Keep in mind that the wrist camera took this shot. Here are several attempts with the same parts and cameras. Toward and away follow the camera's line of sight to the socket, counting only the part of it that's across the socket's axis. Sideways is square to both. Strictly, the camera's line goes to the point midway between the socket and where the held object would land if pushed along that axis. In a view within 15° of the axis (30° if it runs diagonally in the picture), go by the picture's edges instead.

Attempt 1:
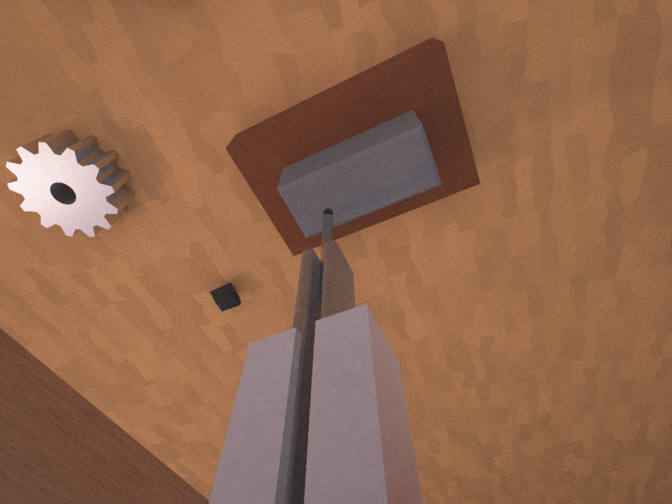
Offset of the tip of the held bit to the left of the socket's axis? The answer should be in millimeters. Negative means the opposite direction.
0.0
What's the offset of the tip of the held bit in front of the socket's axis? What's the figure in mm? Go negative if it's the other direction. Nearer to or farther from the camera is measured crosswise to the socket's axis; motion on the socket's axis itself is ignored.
0.0
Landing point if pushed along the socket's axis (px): (328, 213)
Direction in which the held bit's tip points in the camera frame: [0.00, -0.56, 0.83]

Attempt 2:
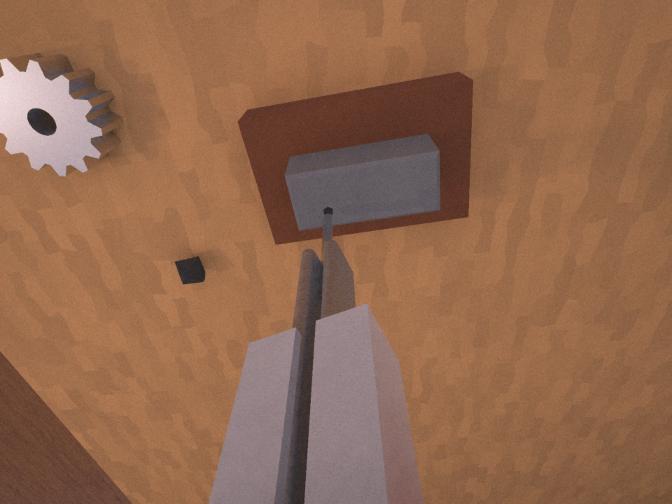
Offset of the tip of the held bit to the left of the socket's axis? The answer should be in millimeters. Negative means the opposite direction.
0.0
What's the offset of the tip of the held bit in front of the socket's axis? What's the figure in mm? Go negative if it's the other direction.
0.0
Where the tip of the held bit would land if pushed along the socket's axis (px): (328, 211)
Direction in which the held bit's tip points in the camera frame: [0.00, -0.56, 0.83]

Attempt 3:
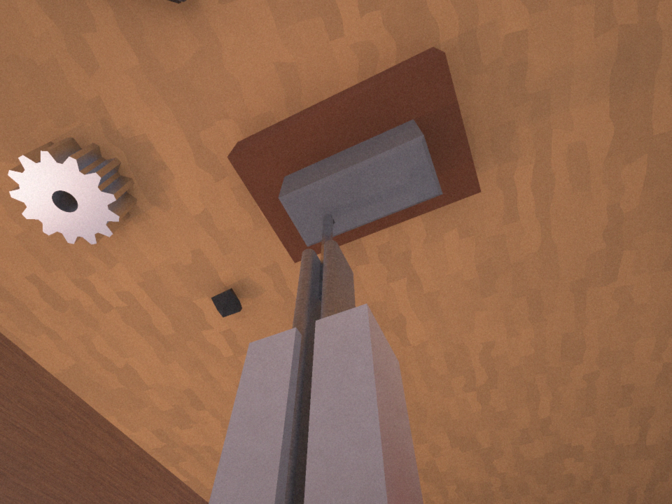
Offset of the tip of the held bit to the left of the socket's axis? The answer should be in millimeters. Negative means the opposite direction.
0.8
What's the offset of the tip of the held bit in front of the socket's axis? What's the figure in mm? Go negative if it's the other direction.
3.9
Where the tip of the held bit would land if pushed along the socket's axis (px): (328, 214)
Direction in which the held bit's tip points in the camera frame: [0.00, -0.56, 0.83]

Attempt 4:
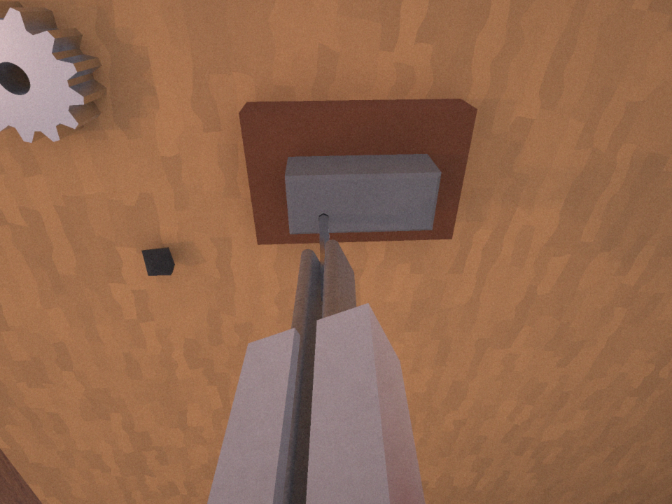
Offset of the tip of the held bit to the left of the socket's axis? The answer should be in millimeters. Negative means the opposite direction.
0.0
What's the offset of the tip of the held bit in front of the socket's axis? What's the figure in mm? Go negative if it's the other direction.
0.3
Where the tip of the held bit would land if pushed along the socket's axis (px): (323, 217)
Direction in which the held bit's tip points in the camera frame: [-0.05, -0.55, 0.83]

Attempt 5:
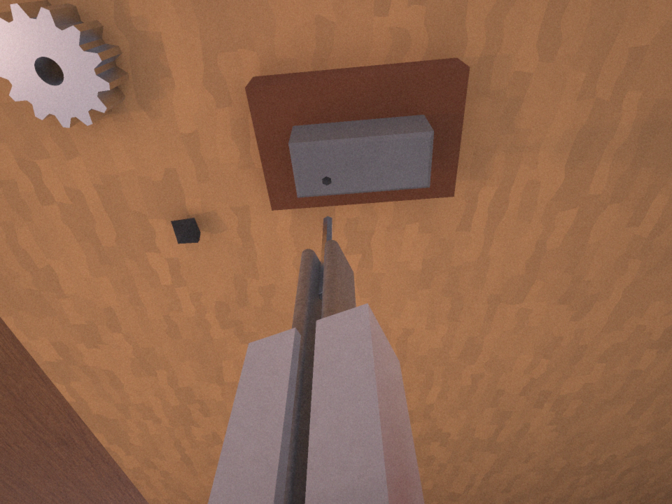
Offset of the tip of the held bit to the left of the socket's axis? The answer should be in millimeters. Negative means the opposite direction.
-1.1
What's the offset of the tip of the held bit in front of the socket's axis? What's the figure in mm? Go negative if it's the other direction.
-7.2
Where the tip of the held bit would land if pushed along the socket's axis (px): (328, 193)
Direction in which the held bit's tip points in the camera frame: [0.00, -0.53, 0.85]

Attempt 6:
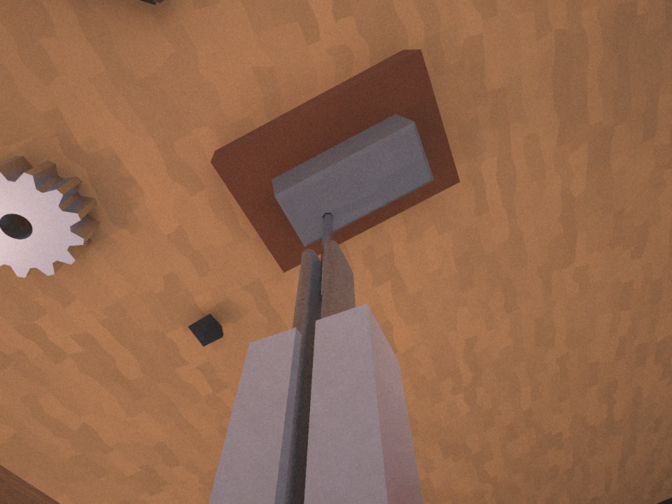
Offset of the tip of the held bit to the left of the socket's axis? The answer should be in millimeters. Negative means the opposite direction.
-0.1
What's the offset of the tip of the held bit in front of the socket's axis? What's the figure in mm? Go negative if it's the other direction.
0.1
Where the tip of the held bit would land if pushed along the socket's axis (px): (327, 217)
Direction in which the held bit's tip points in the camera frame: [0.00, -0.56, 0.83]

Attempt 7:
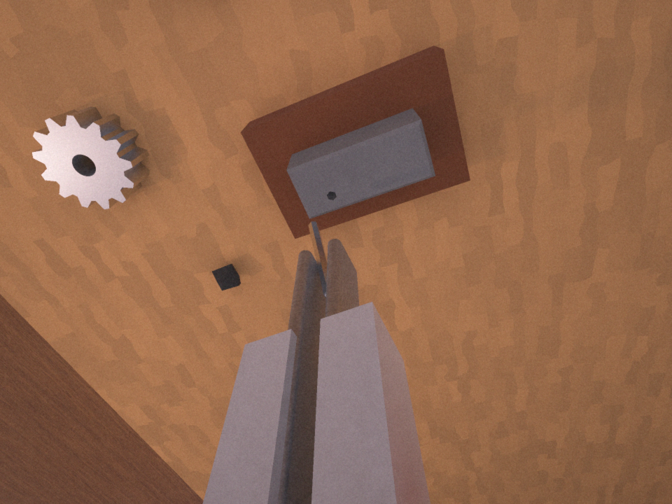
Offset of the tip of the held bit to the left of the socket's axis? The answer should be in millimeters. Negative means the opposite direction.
8.0
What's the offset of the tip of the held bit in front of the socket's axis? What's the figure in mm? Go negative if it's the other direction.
-4.7
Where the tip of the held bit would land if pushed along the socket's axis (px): (316, 202)
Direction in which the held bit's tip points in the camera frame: [-0.16, -0.48, 0.87]
